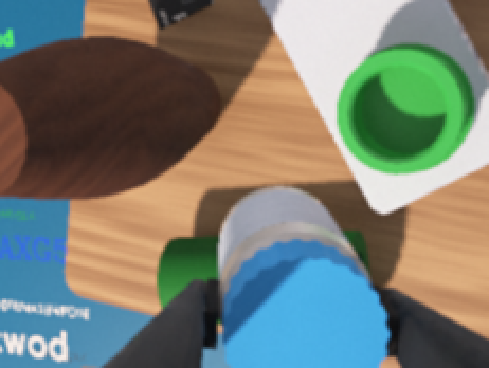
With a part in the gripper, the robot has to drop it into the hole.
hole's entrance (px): [397, 113]
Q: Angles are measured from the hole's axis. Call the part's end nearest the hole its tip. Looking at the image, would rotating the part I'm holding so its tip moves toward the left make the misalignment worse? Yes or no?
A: Yes
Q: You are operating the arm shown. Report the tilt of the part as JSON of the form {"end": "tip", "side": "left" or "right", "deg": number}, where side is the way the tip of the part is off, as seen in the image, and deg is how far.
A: {"end": "tip", "side": "left", "deg": 21}
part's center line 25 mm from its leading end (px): [286, 271]
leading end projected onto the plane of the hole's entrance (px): [361, 180]
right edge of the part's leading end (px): [326, 242]
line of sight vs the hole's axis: 10°
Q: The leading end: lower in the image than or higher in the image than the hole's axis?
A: lower
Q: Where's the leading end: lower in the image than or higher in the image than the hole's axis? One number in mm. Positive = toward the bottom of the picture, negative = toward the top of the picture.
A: +22.1
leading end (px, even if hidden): [277, 242]
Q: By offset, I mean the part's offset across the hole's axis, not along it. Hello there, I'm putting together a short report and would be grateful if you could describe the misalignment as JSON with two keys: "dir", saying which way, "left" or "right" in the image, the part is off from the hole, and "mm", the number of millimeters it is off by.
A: {"dir": "left", "mm": 10.6}
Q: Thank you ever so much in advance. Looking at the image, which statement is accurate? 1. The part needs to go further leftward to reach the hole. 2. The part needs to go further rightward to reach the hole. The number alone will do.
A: 2
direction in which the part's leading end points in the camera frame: [0.02, -0.20, 0.98]
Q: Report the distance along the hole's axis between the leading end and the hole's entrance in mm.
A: Unclear from nearly end-on: about 88 to 115 mm. A look from the side would help.
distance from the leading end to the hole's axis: 24.5 mm
